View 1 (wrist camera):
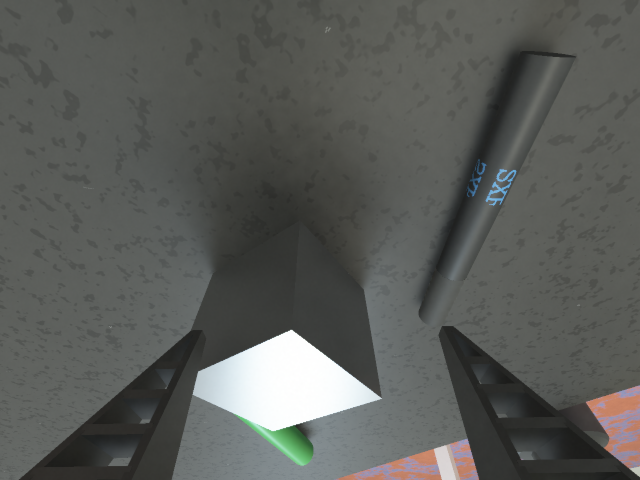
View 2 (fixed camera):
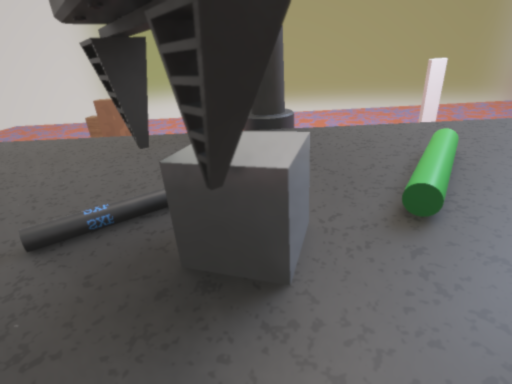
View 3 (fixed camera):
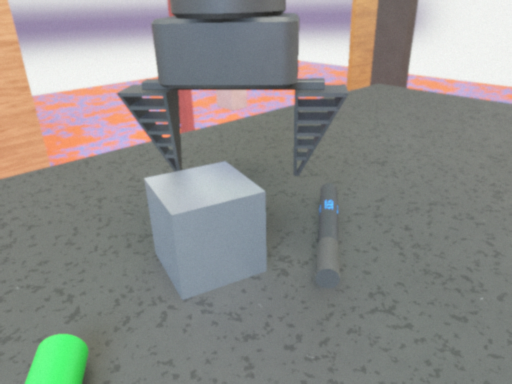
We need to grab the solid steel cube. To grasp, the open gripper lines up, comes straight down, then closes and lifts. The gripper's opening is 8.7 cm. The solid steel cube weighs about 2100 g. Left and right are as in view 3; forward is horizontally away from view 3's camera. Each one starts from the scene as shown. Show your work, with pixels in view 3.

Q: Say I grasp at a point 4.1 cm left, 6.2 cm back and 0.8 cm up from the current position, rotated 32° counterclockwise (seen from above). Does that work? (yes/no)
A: Open fingertips: (93, 217) and (230, 187)
Their height above the table: 6.6 cm
Way in: clear.
Between the pads: nothing. They close 0.2 cm short of it.
Answer: no

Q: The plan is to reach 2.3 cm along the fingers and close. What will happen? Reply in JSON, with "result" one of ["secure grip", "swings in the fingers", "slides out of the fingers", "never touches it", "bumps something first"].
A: Open fingertips: (184, 198) and (293, 201)
Their height above the table: 3.6 cm
Way in: clear.
The fingers overlap it by 2.9 cm from their tips.
They meet a corner or a slope.
That's too steep for friction to hold.
Answer: {"result": "slides out of the fingers"}
